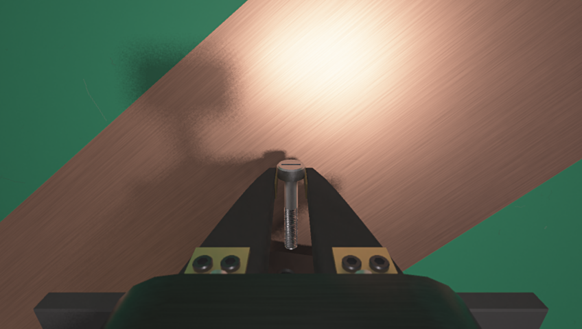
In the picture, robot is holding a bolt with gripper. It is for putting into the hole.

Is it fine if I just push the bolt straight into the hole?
No. Swing the bolt's rear end 10° right and 8° farther from the camera, pivoting on its tip. Shift the bolt 1.7 mm right and 9.3 mm closer to the camera. Then push it straight in.
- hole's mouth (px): (287, 274)
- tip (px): (291, 245)
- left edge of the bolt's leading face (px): (284, 244)
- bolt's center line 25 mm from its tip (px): (291, 210)
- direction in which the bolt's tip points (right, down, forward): [0.00, 0.92, 0.40]
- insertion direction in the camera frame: [-0.19, 0.94, 0.30]

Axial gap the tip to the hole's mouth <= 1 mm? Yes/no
no
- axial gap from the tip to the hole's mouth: 14.0 mm
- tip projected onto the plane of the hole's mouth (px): (286, 264)
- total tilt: 12°
